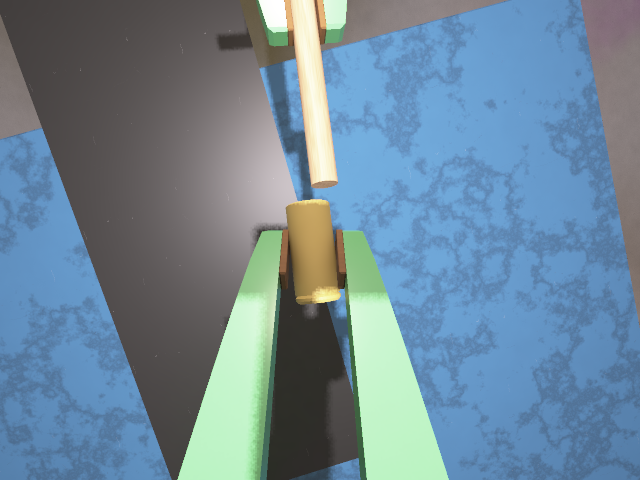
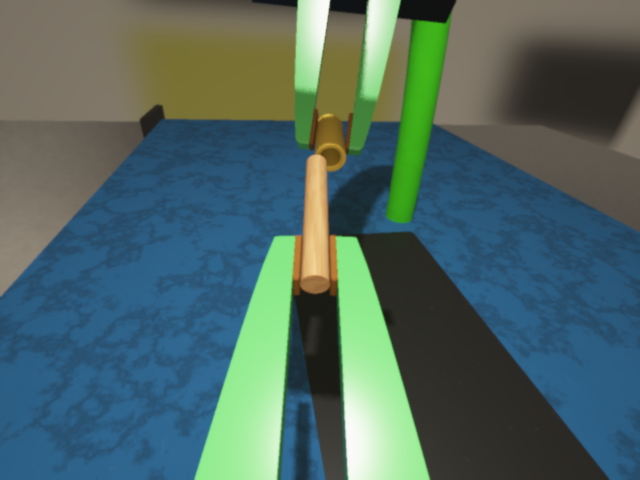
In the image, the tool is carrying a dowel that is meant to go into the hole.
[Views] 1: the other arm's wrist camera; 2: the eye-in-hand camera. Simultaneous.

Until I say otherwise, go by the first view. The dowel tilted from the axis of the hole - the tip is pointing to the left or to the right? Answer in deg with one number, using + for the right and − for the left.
0.0
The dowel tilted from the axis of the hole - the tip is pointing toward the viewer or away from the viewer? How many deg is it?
0.0 degrees
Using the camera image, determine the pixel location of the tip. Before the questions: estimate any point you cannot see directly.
[324, 184]
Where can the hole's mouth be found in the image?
[307, 204]
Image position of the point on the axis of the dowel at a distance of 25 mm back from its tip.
[316, 120]
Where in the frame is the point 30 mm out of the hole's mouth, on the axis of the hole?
[298, 127]
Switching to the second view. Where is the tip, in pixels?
[316, 163]
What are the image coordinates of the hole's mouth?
[330, 158]
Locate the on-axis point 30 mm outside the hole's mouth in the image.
[332, 193]
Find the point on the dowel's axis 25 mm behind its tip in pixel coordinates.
[316, 194]
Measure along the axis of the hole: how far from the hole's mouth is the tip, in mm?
6.8 mm
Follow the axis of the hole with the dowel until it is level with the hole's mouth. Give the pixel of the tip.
[316, 156]
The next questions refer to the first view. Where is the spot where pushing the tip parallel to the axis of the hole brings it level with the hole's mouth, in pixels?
[326, 202]
